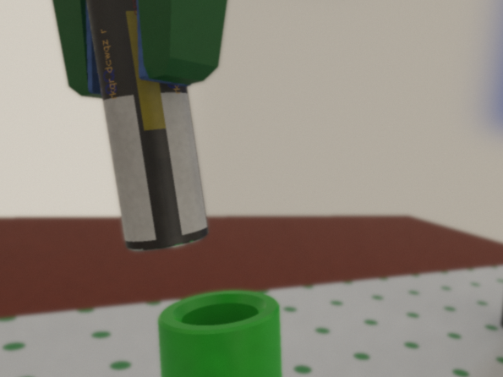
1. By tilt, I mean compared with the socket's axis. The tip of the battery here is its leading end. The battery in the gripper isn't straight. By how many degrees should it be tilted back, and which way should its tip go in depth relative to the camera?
2°, tip away from the camera
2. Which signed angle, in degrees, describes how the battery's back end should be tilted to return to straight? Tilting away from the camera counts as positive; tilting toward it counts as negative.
-2°
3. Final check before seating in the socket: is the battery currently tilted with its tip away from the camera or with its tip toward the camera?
It is tilted with its tip 2° toward the camera.
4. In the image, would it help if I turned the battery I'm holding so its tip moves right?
No
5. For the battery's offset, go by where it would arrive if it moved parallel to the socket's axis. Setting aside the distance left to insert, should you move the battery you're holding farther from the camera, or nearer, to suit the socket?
Farther
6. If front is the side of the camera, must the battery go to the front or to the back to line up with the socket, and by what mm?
To the back, 4.1 mm.
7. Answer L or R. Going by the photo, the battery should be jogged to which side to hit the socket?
R
